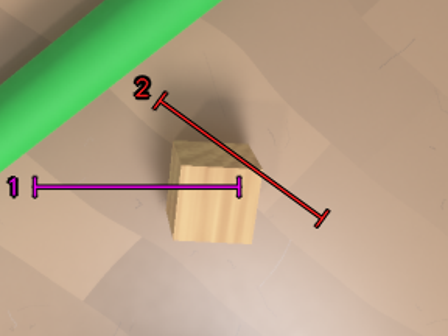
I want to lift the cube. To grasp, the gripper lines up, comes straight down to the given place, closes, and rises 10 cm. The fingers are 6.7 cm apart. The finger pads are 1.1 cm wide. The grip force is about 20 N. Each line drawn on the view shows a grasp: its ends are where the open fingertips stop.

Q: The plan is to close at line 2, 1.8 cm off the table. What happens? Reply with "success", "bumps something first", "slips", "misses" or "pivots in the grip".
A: slips
